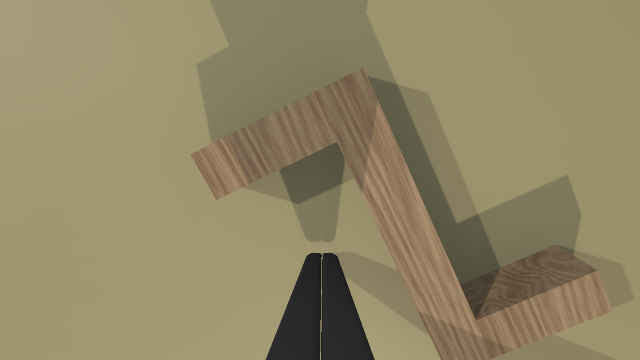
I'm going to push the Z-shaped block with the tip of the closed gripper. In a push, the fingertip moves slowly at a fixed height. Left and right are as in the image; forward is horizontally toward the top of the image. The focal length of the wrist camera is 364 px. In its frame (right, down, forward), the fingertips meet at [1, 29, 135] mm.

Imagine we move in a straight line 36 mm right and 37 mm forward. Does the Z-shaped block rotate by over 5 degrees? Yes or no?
Yes
